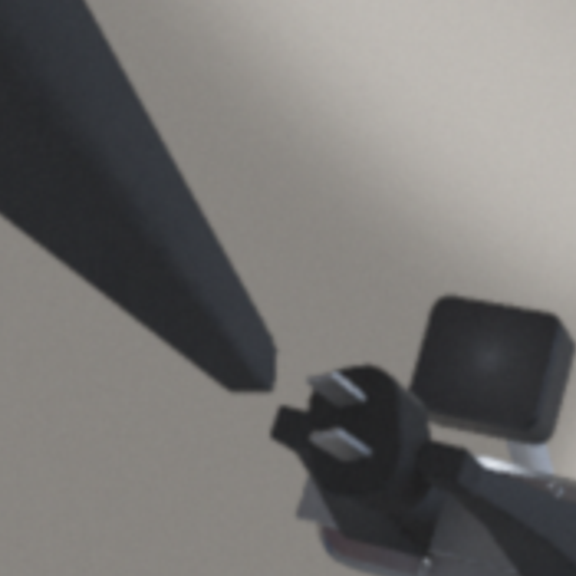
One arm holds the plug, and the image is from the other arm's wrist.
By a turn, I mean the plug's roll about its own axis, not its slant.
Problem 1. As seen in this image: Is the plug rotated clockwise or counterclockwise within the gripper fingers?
counterclockwise
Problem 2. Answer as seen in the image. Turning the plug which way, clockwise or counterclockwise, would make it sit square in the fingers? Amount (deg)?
clockwise, 23°
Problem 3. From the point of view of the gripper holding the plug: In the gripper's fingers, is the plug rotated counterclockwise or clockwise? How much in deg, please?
clockwise, 23°
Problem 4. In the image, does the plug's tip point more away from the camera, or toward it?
toward
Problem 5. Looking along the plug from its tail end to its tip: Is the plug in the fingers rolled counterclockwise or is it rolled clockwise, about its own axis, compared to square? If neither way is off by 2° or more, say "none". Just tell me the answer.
clockwise
